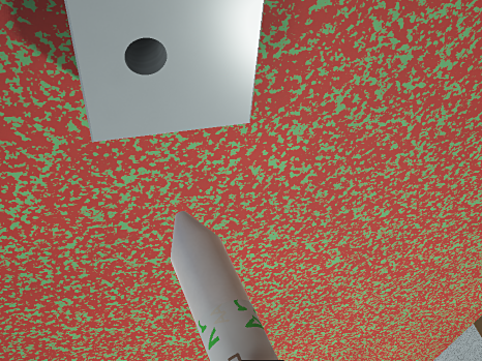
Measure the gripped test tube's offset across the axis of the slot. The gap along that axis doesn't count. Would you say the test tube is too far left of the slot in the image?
Yes

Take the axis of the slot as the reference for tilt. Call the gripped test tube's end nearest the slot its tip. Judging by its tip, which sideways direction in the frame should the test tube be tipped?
Right

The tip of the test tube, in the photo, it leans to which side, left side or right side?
left

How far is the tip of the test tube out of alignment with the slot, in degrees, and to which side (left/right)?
6 degrees, left

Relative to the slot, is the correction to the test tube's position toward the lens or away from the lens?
Away from the lens

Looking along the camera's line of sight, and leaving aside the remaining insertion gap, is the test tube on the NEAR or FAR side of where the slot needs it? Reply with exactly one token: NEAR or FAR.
NEAR
